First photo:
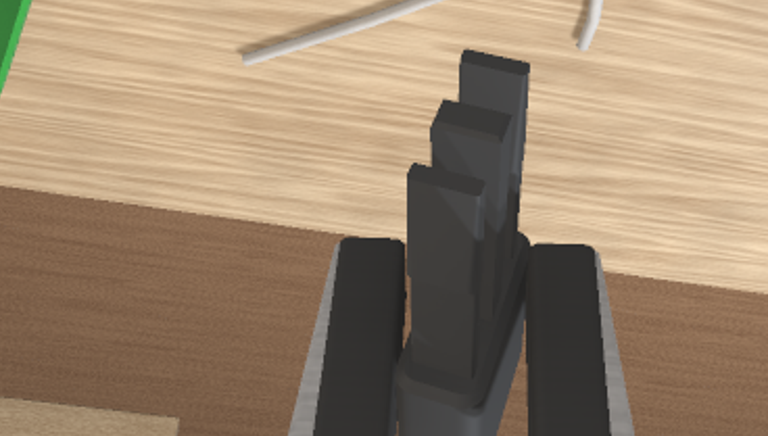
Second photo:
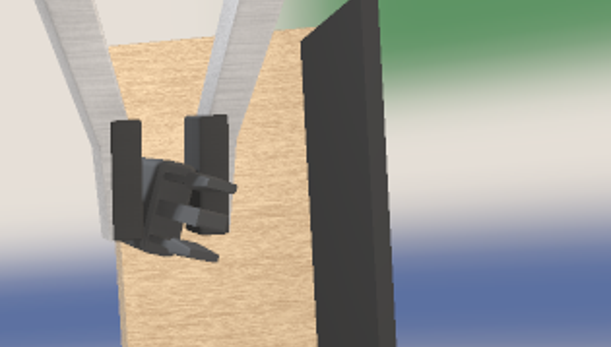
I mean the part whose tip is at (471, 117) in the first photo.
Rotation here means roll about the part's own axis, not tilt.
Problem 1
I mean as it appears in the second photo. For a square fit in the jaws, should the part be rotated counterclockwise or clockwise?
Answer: Counterclockwise
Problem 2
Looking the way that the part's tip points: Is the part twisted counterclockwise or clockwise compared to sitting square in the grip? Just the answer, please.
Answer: Counterclockwise
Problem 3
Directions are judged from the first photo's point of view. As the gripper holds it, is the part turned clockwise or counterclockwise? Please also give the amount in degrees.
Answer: Clockwise, 16 deg
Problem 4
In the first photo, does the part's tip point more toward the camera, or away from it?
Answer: Toward
